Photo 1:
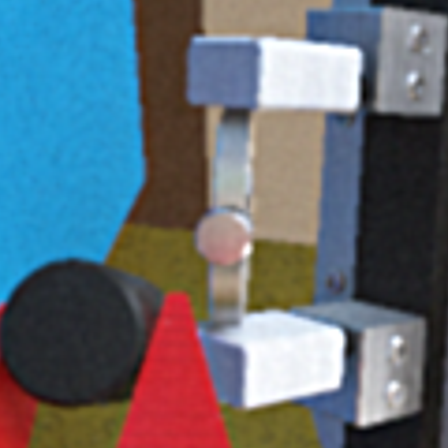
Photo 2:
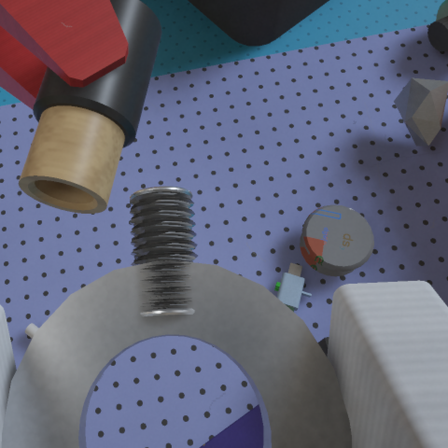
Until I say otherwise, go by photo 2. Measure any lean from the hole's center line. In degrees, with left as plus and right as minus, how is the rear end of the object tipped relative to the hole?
-15°
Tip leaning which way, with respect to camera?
Toward the camera.
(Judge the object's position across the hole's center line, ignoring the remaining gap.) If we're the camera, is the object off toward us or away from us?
toward us
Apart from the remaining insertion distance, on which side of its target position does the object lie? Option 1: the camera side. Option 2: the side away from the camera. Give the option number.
1
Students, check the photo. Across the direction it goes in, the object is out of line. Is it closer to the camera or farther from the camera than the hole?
Closer
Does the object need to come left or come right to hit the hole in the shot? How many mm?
Left, 12 mm
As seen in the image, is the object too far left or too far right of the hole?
Too far right
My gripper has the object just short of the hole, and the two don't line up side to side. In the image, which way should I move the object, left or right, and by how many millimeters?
Left, 12 mm
